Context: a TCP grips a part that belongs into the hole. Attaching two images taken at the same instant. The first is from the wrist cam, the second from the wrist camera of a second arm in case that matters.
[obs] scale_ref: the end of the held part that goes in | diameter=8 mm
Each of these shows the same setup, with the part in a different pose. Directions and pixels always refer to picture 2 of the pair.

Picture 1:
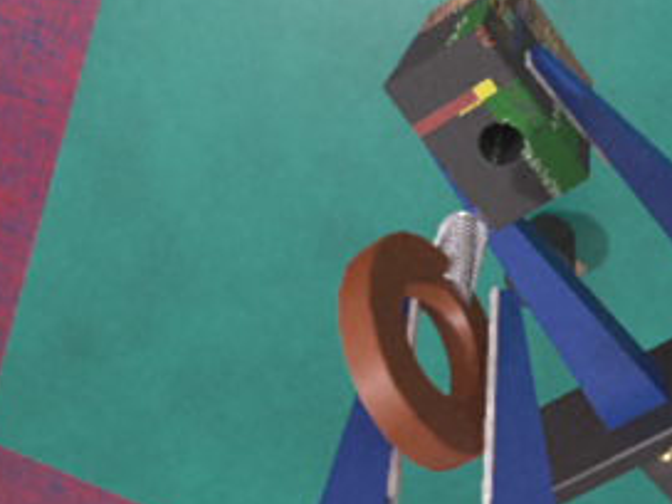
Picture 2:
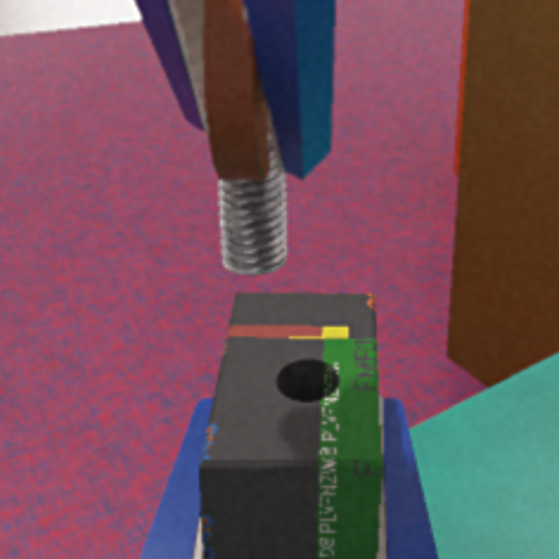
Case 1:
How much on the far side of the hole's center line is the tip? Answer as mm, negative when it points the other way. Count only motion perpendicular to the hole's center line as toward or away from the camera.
-2
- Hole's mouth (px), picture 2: (308, 379)

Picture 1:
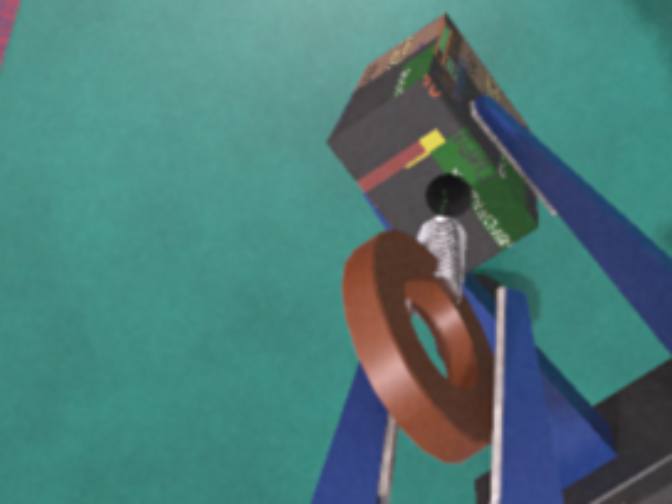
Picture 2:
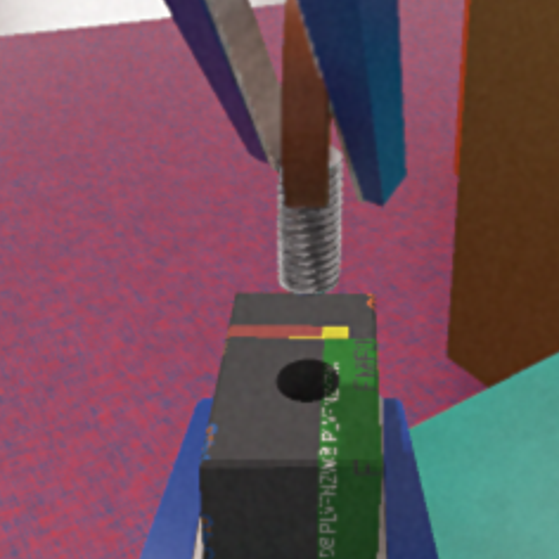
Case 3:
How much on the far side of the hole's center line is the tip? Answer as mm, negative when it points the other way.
0
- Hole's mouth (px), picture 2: (308, 379)

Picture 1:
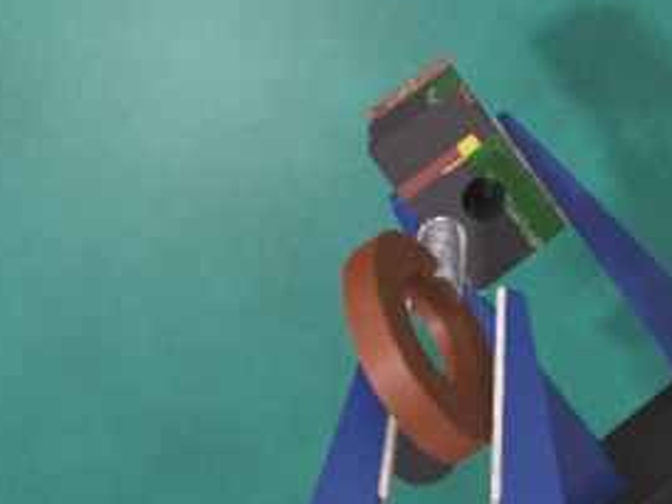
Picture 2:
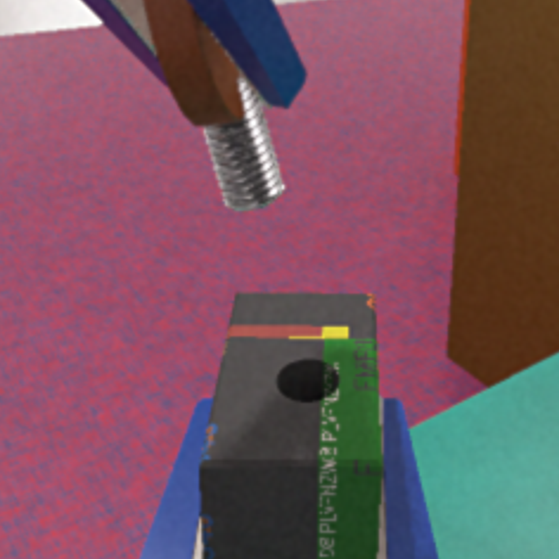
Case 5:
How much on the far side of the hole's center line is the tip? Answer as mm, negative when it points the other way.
7
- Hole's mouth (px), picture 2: (308, 379)

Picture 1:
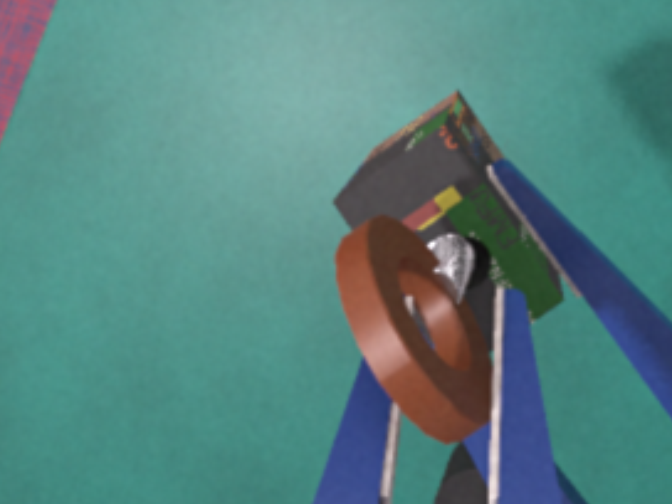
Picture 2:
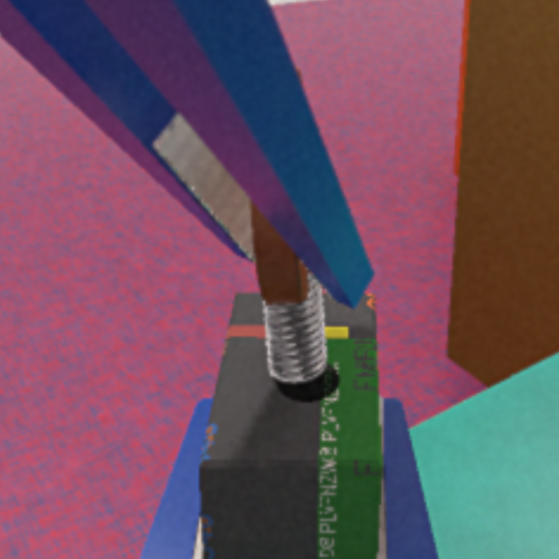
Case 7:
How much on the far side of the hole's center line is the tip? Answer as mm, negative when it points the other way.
2
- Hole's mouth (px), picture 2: (308, 379)

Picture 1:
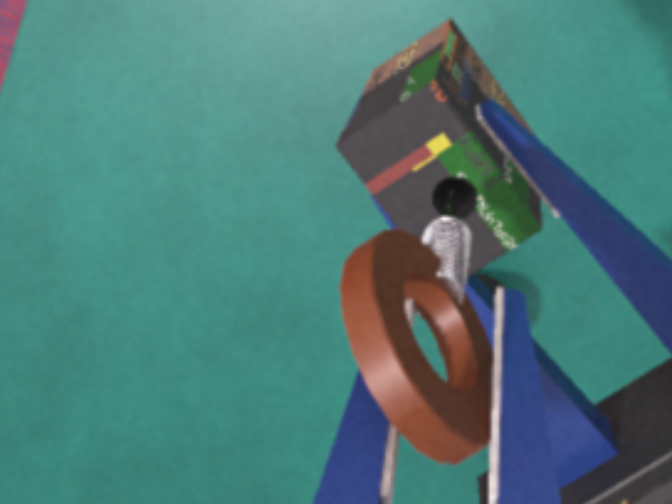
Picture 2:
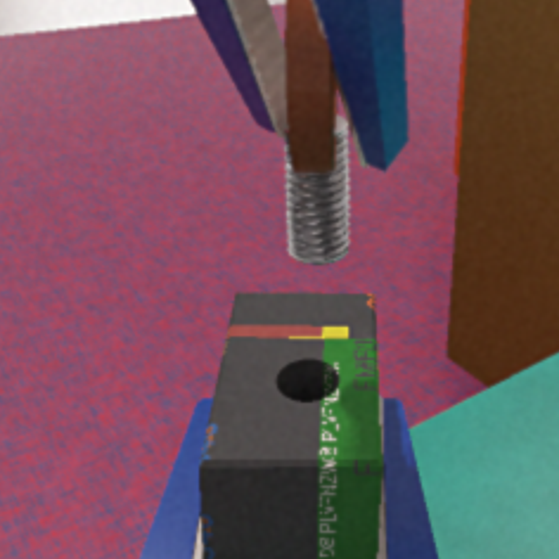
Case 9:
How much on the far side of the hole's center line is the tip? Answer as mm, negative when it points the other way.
2
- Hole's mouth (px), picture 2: (308, 379)

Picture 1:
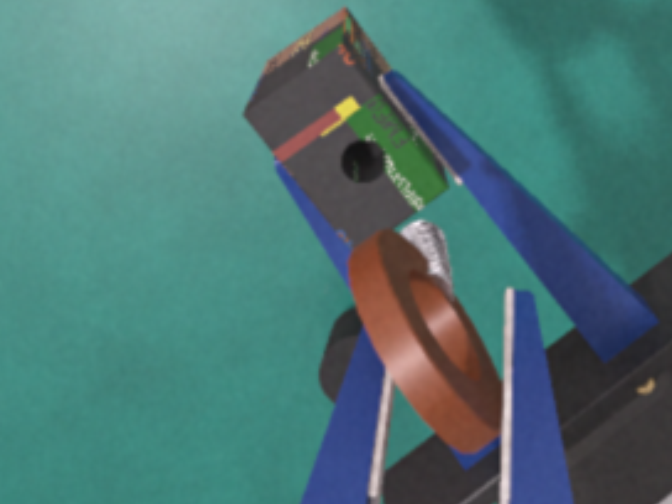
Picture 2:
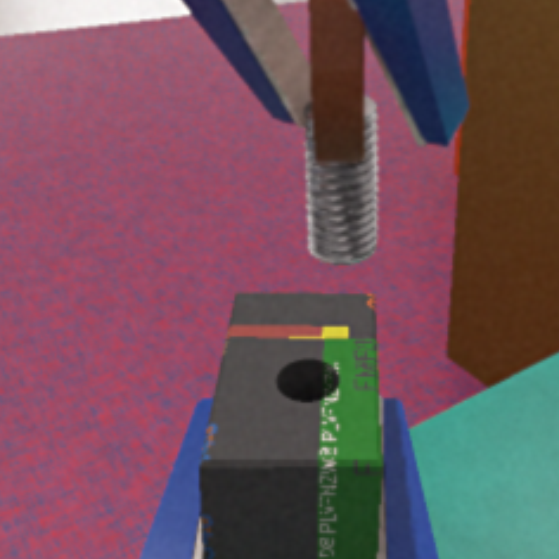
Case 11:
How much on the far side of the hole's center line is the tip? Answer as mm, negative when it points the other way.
-10
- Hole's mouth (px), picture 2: (308, 379)
